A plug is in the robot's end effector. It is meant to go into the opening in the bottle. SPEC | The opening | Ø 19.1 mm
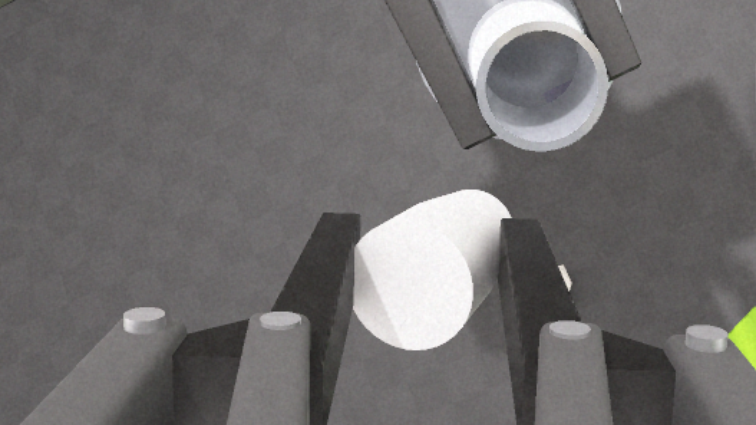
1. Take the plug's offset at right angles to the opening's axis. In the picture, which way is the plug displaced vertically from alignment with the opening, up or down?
Down
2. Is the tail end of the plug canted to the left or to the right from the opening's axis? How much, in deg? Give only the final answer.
left, 18 degrees
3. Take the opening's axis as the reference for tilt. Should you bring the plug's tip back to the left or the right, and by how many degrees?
The left, 18°
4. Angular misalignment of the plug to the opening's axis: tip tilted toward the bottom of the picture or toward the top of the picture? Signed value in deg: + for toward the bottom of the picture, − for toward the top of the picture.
+1
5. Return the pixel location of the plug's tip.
x=473, y=230
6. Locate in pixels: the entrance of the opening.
x=542, y=86
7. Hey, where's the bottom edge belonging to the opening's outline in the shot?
x=540, y=141
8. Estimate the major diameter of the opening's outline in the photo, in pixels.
113 px
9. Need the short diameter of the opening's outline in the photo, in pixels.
110 px
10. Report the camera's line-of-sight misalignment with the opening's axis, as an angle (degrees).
10 degrees
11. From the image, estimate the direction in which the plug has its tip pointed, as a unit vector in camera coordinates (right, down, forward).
[0.32, -0.21, 0.92]
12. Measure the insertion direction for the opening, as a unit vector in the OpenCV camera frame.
[0.02, -0.25, 0.97]
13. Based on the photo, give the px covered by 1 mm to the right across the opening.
5.9
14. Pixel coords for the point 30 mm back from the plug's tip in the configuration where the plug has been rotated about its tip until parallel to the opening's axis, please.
x=477, y=288
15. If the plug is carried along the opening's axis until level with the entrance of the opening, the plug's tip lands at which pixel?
x=472, y=221
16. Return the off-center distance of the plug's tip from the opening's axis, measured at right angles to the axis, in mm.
26.3 mm
